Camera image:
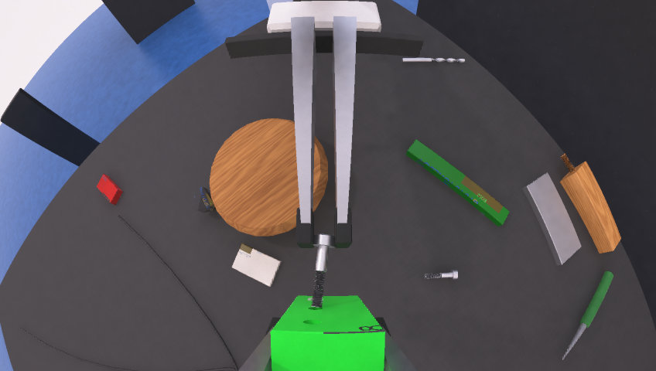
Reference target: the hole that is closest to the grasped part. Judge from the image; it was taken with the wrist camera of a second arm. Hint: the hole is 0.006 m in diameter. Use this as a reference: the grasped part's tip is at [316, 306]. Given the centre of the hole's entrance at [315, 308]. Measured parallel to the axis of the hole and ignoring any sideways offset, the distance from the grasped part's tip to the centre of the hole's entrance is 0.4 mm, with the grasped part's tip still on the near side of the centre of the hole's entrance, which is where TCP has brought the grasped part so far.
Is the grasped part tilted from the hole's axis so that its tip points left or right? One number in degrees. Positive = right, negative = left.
-7
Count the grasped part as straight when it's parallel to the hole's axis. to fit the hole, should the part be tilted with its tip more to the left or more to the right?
right
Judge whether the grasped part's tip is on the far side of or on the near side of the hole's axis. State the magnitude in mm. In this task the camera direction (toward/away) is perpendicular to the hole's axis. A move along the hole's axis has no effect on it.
1.1 mm to the far side
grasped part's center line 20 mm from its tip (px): [322, 260]
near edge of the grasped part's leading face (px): [316, 307]
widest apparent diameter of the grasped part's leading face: 12 px
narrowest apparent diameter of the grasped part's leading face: 1 px
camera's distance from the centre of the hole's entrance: 11.5 cm
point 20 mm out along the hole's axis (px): [315, 260]
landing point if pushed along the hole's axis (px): [316, 307]
